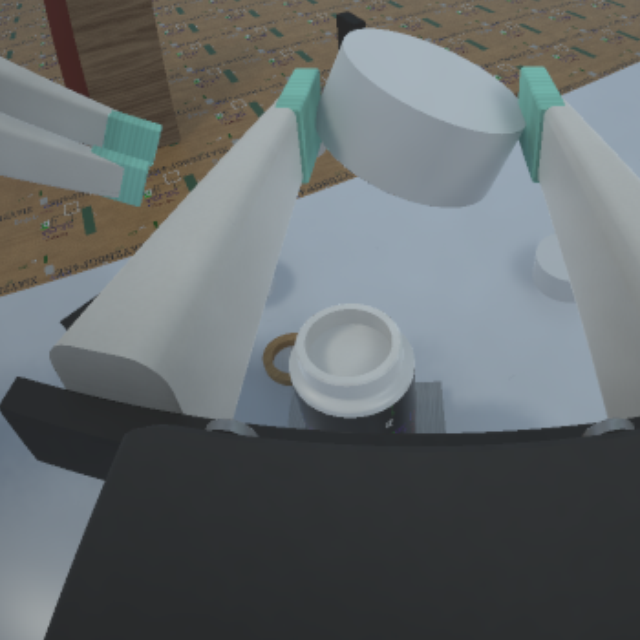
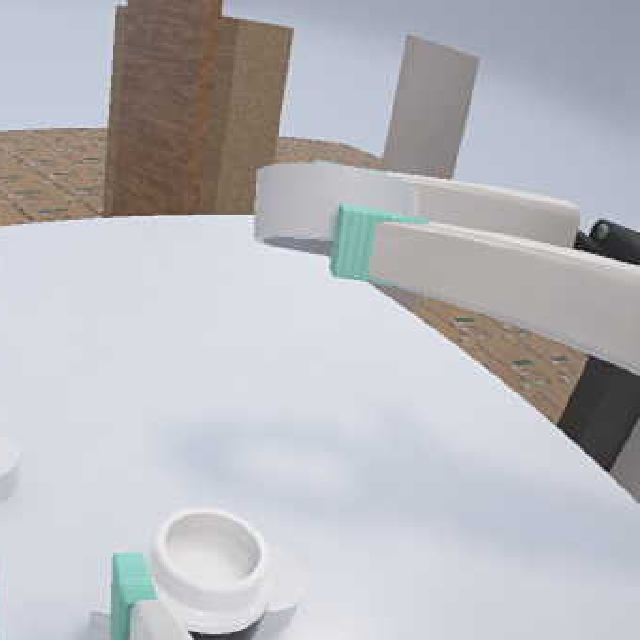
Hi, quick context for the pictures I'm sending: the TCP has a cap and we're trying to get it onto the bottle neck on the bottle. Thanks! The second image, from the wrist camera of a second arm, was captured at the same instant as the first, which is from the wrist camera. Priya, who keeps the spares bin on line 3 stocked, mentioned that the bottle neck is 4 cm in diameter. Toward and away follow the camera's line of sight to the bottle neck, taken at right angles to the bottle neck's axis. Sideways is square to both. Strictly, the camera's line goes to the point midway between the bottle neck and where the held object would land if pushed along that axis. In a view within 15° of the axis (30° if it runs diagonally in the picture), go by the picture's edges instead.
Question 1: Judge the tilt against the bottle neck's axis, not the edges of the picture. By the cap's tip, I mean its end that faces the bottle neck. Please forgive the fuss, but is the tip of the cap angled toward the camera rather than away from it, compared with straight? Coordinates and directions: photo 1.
Yes
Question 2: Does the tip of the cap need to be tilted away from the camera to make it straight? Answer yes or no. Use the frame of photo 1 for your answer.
yes
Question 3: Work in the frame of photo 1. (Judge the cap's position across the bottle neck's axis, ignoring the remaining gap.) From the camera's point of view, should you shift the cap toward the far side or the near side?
The far side
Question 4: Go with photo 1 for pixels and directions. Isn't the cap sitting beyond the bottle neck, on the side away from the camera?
No
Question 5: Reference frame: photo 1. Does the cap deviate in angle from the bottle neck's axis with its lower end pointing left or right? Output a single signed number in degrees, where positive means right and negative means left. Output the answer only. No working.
-24
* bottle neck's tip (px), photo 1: (348, 341)
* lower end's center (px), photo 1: (404, 146)
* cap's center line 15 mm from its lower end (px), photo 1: (429, 93)
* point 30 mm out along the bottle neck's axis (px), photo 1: (340, 288)
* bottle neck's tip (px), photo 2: (213, 545)
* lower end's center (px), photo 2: (333, 249)
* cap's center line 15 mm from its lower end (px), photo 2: (336, 198)
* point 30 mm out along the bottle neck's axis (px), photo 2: (232, 476)
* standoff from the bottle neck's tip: 98.6 mm
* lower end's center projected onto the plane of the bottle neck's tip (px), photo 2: (260, 510)
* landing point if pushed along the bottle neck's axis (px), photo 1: (410, 377)
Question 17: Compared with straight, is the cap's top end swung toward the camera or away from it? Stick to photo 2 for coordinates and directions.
The top end is swung away from the camera.
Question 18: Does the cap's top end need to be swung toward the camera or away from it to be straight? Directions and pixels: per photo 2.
The top end needs to be swung toward the camera.
